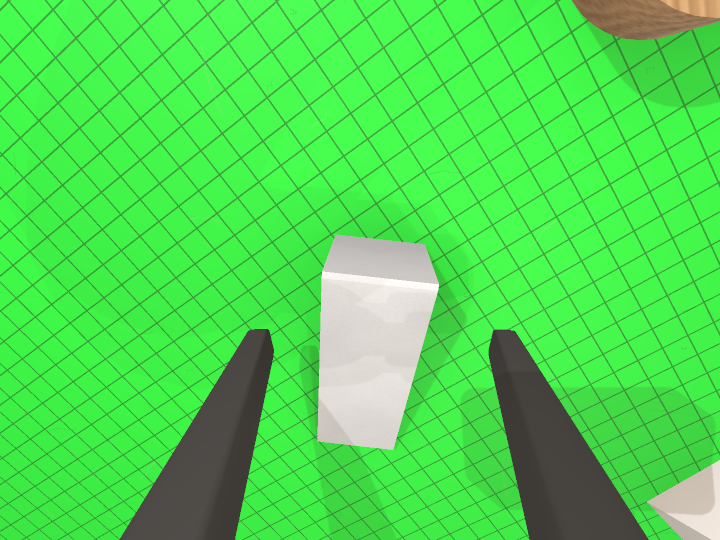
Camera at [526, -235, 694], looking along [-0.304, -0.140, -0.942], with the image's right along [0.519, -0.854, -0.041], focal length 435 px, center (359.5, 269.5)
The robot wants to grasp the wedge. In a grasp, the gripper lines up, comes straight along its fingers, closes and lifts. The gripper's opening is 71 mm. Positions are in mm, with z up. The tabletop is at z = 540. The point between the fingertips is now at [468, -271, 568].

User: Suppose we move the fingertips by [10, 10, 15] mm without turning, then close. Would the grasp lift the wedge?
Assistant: No

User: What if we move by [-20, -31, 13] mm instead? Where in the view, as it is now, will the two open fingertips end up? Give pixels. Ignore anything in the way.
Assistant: [317, 451] and [541, 455]

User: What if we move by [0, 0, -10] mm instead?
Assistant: [278, 326] and [483, 326]
